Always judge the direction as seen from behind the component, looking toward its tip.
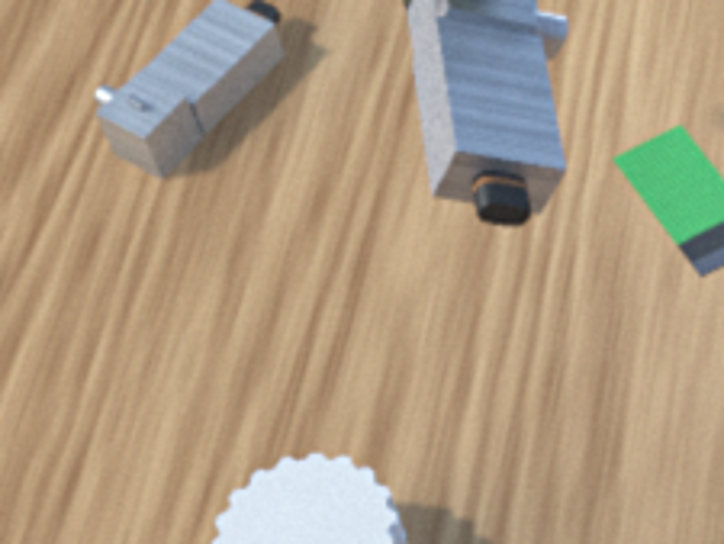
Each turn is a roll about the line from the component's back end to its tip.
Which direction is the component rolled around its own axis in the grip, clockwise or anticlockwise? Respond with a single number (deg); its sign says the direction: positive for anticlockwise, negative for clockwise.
31
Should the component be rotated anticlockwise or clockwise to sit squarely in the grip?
clockwise
